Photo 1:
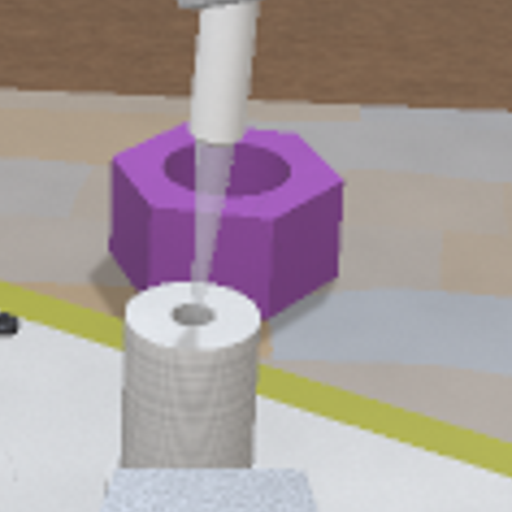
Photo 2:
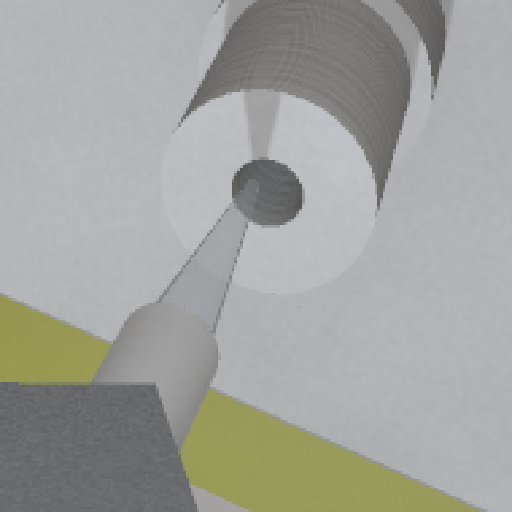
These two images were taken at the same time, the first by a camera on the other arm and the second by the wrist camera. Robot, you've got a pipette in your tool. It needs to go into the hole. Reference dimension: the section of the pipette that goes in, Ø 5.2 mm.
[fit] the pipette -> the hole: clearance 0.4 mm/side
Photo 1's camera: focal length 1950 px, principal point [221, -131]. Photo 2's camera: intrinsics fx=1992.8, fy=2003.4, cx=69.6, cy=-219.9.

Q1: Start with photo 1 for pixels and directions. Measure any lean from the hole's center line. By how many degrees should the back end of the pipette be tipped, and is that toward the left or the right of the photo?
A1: 3°, toward the left.
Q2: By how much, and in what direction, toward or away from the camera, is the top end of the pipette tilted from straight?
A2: 2° away from the camera
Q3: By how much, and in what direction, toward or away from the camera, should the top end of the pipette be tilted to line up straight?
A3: 2° toward the camera
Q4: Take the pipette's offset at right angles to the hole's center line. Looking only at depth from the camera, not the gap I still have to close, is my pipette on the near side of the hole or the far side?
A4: It's on the near side.
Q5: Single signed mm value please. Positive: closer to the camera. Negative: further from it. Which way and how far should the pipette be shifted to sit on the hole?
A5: -1.6
